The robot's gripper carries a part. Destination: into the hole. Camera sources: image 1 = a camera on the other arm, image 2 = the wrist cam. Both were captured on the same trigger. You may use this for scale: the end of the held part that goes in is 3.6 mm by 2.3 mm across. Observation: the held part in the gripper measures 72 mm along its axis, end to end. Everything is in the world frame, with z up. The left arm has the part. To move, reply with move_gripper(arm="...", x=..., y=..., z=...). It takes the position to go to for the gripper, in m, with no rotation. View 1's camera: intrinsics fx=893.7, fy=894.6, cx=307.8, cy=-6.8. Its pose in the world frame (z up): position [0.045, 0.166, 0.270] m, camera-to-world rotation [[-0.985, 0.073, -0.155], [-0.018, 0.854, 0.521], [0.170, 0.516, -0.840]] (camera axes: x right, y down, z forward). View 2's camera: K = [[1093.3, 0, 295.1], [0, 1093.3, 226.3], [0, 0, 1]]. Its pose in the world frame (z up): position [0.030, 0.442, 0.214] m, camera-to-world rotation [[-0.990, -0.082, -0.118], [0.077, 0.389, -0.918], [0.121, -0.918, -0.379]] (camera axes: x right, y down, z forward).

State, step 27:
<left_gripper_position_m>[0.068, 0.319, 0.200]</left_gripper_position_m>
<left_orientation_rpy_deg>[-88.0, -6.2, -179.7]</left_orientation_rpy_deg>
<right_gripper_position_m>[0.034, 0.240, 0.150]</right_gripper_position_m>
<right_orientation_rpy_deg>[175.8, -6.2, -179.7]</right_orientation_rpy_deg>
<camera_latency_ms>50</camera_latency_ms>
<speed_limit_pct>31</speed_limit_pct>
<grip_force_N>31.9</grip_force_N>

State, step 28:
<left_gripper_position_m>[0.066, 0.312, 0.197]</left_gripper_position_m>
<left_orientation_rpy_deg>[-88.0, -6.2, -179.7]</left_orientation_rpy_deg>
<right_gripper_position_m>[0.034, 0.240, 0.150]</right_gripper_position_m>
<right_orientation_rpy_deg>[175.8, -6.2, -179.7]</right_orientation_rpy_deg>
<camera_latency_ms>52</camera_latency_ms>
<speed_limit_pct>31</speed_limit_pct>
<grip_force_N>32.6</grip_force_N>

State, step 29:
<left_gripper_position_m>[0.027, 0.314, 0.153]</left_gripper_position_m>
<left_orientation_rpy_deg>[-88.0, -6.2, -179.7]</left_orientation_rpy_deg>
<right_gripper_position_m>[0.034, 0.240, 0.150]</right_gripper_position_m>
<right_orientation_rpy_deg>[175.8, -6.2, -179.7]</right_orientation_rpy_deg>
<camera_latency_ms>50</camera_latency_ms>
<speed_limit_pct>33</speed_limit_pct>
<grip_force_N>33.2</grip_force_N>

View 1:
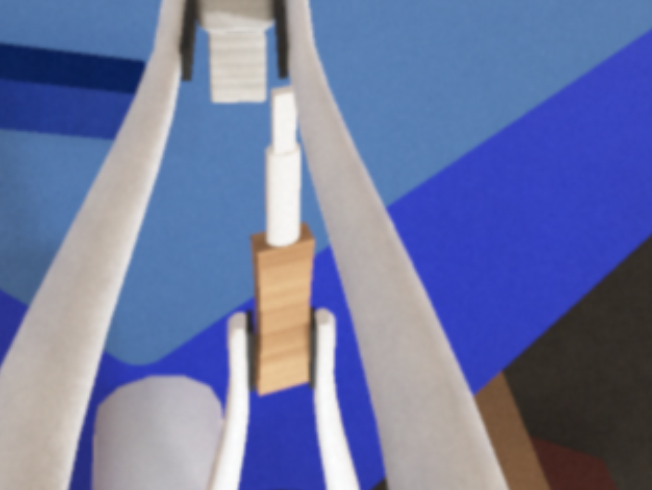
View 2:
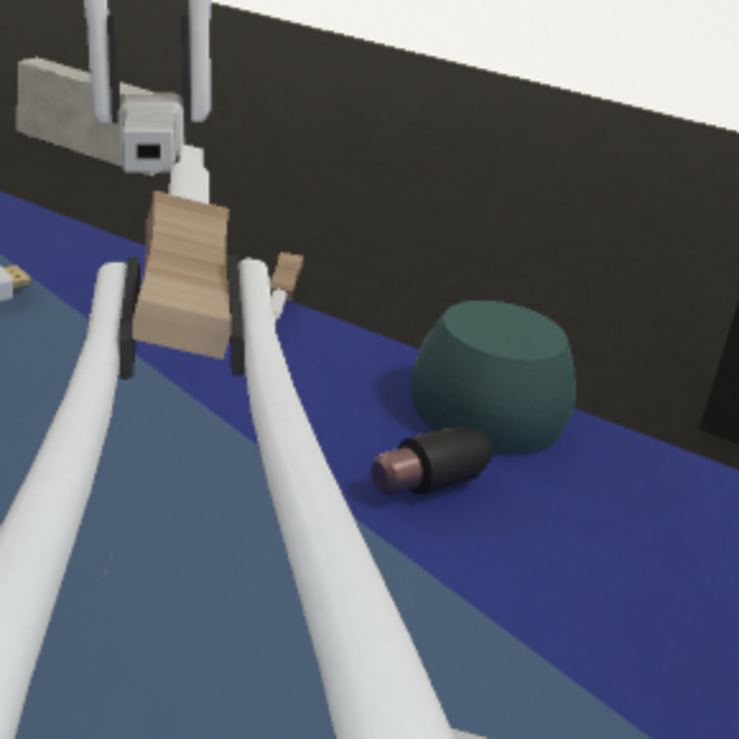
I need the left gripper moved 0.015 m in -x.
move_gripper(arm="left", x=0.012, y=0.314, z=0.153)
